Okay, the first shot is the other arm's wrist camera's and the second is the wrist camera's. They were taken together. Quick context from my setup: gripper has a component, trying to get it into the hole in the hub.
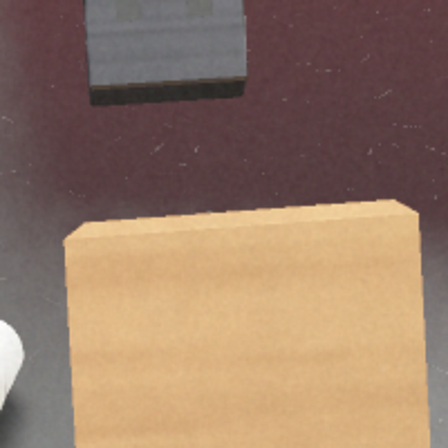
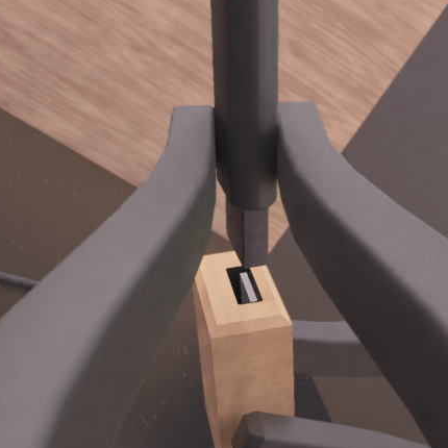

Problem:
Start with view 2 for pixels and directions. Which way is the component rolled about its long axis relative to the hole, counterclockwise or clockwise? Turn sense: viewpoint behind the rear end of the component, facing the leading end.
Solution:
counterclockwise
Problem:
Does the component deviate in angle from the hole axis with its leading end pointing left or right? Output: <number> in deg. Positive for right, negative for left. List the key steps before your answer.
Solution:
Leading end at (246, 249)
30 mm back along its center line: (244, 89)
If it were straight, that would be at (237, 90)
The difference has a component of 7.3 px right
At about 6.34 px/mm, that's 7.3 / 6.34 = 1.2 mm
Its rear end leans asin(1.2 / 30) = 2° that way, so its leading end points left
Answer: -2
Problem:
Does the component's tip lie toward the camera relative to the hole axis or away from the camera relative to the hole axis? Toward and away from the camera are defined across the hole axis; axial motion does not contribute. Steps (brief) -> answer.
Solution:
View 2: leading end at (246, 249), hole at (243, 284)
View 1: leading end at (167, 93), hole at (230, 228)
Let g be the gap along the axis, d the offset away from view 2's camera, and s the offset to the right in view 2
s ≈ 0.9 mm
In view 2 it looks 6.1 mm out along the axis: 0.81 g + 0.59 d = 6.1
In view 1 it looks -4.2 mm across the axis (right is positive): 0.99 d - 0.16 s = -4.2
Solving: g = 10.5 mm, d = -4.1 mm
Answer: toward
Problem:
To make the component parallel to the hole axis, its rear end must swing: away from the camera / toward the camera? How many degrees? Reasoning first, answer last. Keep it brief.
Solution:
Leading end at (246, 249)
30 mm back along its center line: (244, 89)
If it were straight, that would be at (237, 90)
The difference has a component of 0.4 px away from the camera
At about 2.14 px/mm, that's 0.4 / 2.14 = 0.2 mm
Its rear end leans asin(0.2 / 30) = 0° that way
Answer: 0°
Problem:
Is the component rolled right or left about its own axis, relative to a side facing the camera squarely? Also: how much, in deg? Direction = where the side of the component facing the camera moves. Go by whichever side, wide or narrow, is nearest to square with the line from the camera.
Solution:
15° right
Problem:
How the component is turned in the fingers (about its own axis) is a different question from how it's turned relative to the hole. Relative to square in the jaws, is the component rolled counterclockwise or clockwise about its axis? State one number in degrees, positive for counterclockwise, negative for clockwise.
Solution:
14
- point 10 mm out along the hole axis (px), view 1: (223, 96)
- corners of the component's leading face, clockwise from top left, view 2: (226, 234), (249, 231), (268, 265), (243, 269)
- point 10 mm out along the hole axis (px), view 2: (240, 239)
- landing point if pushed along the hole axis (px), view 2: (249, 296)
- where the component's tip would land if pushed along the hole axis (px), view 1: (175, 231)
